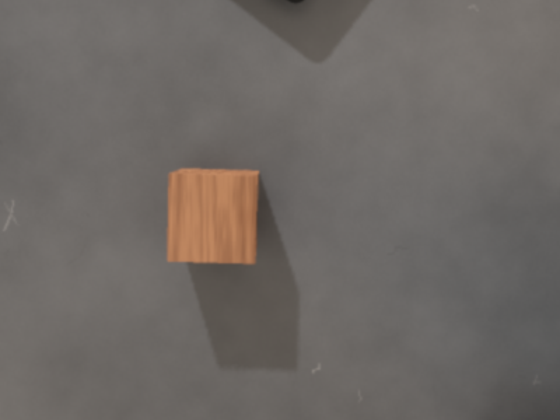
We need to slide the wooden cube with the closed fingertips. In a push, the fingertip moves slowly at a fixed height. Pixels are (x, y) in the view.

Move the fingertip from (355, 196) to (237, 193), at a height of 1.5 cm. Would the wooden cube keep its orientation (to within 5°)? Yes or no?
No
